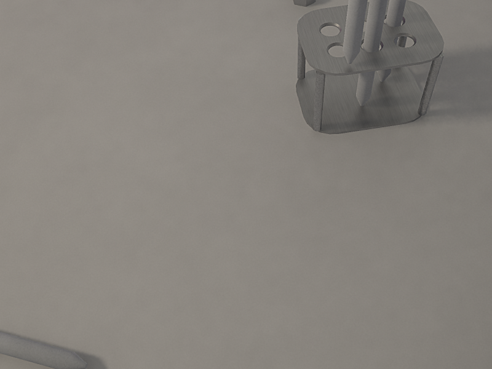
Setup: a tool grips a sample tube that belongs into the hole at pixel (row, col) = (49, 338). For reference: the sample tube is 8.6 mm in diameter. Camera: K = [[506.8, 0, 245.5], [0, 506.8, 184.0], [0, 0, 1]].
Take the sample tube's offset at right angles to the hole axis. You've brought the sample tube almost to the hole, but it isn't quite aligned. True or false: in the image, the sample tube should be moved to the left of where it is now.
True

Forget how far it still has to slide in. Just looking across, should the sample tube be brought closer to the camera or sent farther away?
farther away

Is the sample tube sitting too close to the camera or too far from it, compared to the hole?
Too close

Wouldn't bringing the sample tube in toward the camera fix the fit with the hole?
No

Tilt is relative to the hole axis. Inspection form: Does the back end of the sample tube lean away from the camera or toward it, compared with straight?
The back end leans 4° away from the camera.

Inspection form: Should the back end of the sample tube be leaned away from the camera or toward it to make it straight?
The back end should be leaned 4° toward the camera.

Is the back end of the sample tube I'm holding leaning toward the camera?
No.
